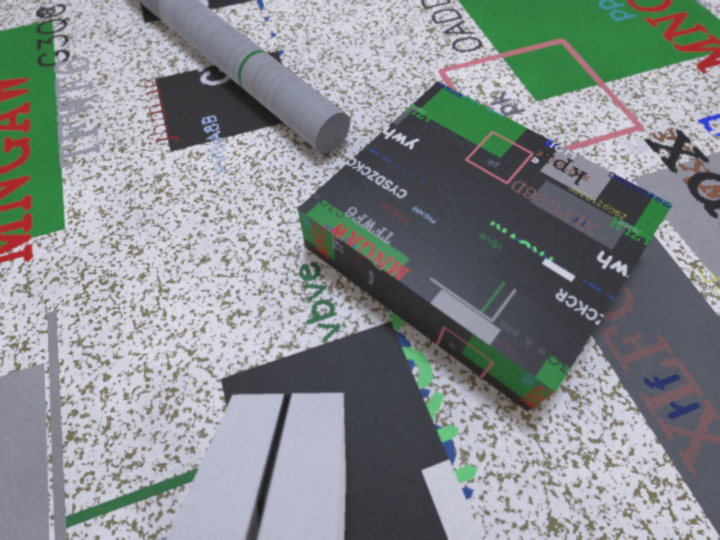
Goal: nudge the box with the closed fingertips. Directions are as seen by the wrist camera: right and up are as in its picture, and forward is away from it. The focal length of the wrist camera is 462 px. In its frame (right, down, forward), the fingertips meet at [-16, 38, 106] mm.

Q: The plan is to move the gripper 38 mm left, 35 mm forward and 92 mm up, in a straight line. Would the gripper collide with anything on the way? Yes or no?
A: No

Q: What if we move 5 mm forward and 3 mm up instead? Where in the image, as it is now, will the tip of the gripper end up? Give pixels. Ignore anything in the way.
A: [292, 417]

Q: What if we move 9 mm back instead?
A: [284, 451]

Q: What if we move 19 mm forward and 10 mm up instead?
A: [301, 375]
